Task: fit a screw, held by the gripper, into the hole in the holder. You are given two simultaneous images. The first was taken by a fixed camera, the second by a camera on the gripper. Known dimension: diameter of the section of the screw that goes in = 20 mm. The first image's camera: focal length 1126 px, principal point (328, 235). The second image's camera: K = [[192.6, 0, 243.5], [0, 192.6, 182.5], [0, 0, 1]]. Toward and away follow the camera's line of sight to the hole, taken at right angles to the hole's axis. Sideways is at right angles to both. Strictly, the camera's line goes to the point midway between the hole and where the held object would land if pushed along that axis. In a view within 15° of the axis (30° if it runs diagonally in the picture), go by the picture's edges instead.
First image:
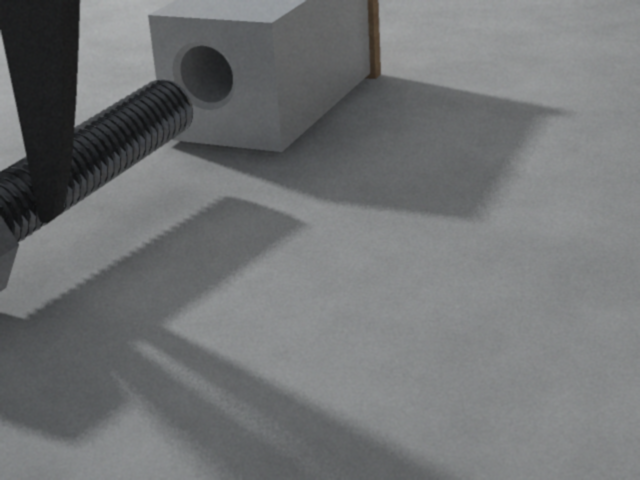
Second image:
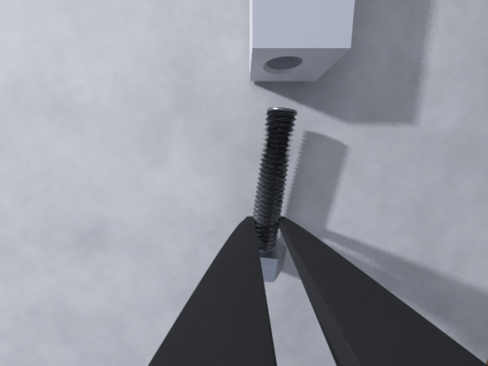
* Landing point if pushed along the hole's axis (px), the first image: (204, 81)
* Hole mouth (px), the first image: (203, 76)
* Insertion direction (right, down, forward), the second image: [0.00, -0.98, -0.17]
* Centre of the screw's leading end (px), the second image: (282, 110)
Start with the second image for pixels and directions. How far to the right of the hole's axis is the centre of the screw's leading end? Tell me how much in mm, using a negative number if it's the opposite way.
0
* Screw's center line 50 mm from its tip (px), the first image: (73, 166)
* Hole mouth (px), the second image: (284, 66)
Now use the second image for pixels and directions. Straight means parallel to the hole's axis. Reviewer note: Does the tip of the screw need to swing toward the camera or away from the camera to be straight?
The tip needs to swing 2° away from the camera.
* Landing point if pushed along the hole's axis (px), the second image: (283, 67)
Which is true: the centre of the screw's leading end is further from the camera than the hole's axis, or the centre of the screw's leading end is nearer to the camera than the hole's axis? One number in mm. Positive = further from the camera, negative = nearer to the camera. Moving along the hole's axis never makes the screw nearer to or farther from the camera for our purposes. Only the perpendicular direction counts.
2
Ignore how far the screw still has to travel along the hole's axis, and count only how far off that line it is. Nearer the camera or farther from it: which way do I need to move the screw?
Nearer the camera.
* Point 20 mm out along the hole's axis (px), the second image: (282, 101)
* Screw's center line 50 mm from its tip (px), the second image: (270, 187)
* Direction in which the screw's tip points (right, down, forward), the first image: [0.48, -0.46, 0.75]
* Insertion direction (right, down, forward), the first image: [0.38, -0.43, 0.82]
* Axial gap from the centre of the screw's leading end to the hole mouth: 24 mm
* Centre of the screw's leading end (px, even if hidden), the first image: (170, 104)
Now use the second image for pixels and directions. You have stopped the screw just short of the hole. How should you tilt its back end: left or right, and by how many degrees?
Right, 7°
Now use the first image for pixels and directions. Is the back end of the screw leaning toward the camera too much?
No
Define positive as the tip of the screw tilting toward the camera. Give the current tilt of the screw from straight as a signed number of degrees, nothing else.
7
